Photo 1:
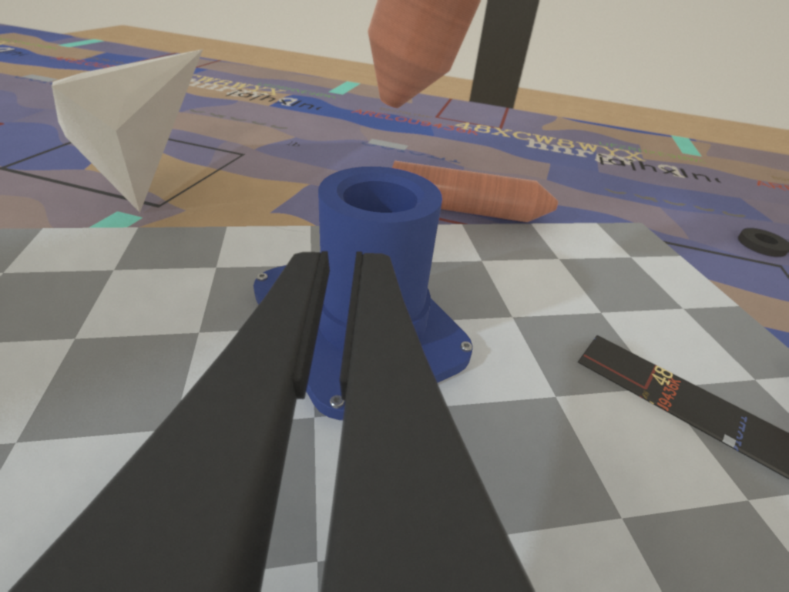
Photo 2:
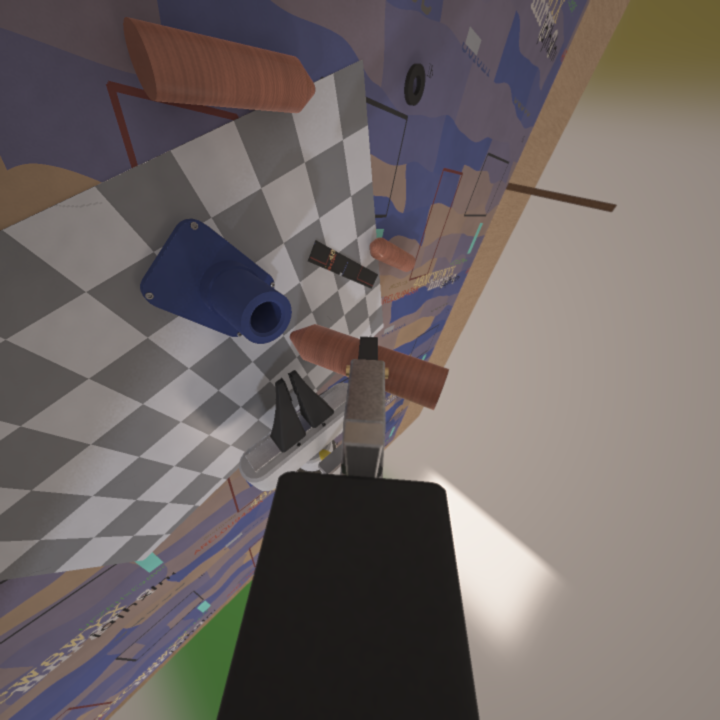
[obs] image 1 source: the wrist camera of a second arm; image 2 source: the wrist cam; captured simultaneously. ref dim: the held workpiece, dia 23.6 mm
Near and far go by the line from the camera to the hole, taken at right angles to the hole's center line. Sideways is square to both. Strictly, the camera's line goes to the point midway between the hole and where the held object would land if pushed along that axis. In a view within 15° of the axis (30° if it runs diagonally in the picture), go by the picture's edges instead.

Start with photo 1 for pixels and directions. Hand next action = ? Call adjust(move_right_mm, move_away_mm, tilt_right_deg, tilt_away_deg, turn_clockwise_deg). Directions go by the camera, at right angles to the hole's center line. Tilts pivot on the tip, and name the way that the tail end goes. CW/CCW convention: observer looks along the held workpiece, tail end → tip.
adjust(-0.9, -0.9, -17, 1, 0)
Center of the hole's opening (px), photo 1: (380, 191)
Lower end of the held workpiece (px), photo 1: (389, 103)
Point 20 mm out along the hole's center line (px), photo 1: (385, 127)
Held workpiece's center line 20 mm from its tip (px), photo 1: (418, 26)
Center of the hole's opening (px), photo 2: (268, 319)
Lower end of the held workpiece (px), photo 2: (292, 335)
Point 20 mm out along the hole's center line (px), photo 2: (285, 332)
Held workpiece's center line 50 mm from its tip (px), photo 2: (362, 361)
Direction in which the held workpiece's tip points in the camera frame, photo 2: [-0.90, -0.34, 0.29]
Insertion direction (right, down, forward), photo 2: [-0.72, -0.53, 0.45]
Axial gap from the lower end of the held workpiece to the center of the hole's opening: 26.6 mm
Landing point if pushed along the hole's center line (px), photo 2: (268, 317)
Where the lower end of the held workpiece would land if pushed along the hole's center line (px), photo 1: (383, 190)
